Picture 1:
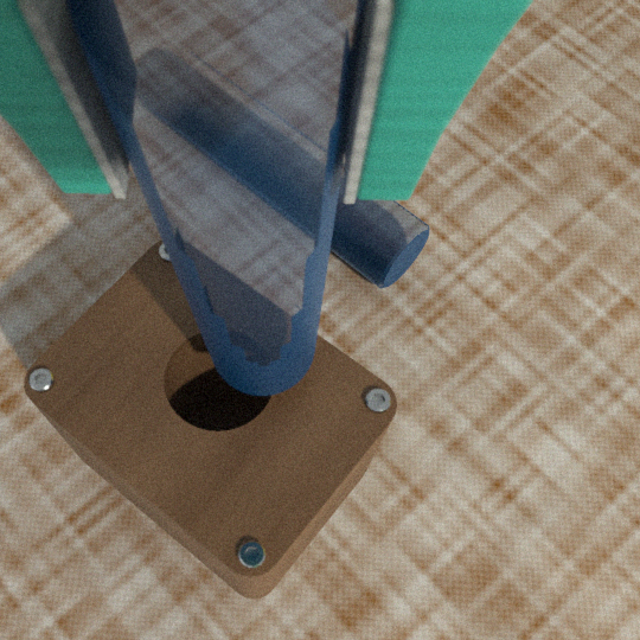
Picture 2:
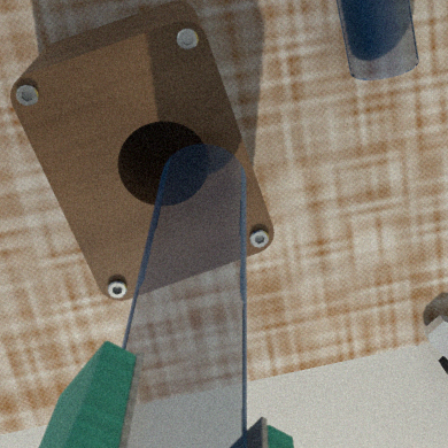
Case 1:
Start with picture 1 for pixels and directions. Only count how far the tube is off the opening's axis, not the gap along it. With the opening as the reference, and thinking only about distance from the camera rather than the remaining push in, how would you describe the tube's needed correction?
Closer to the camera

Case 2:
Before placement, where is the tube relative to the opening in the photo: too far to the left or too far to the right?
It's too far to the right.

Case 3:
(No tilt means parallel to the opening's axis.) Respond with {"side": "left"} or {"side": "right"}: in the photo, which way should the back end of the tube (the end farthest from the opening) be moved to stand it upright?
{"side": "right"}

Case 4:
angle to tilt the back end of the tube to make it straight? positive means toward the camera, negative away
-10.2°

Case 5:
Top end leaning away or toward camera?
toward

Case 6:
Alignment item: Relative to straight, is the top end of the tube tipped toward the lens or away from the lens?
The top end is tipped 10.2° toward the lens.
